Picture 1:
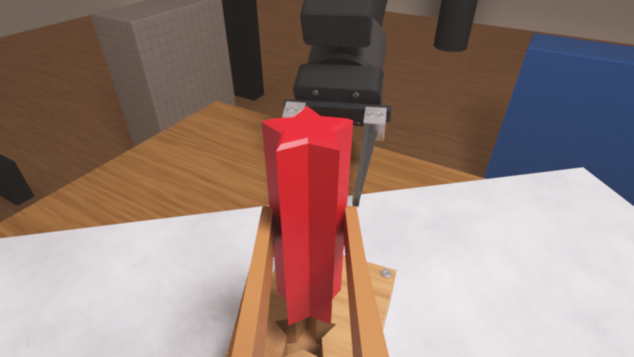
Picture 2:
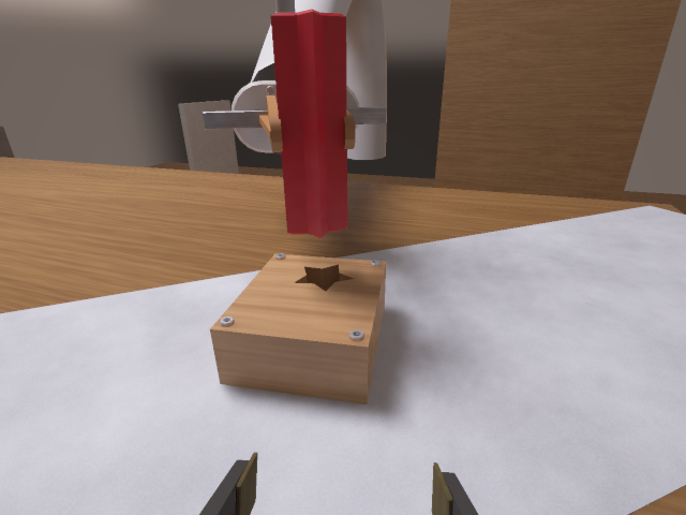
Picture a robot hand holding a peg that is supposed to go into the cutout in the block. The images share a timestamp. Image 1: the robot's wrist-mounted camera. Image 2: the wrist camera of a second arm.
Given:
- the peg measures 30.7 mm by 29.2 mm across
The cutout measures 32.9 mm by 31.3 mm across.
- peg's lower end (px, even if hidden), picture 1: (309, 301)
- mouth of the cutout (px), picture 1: (304, 331)
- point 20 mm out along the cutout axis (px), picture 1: (304, 309)
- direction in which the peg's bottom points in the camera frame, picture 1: [0.00, 0.80, 0.60]
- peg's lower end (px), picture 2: (316, 229)
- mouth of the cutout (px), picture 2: (323, 276)
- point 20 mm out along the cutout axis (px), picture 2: (322, 242)
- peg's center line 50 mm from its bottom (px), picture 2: (312, 127)
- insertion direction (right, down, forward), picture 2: [0.02, 0.91, 0.42]
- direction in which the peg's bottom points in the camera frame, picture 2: [0.02, 0.91, 0.42]
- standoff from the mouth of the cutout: 27 mm
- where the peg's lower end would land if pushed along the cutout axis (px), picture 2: (318, 276)
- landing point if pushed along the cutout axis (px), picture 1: (309, 333)
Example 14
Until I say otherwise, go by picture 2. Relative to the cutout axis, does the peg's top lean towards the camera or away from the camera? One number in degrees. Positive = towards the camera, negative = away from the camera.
0
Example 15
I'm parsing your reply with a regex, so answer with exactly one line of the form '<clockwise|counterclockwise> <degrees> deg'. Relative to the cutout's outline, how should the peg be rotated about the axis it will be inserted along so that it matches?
clockwise 5 deg
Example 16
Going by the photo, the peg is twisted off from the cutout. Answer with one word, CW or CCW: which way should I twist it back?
CW
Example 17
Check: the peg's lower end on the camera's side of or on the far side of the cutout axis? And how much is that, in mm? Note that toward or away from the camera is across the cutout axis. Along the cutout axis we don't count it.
0 mm
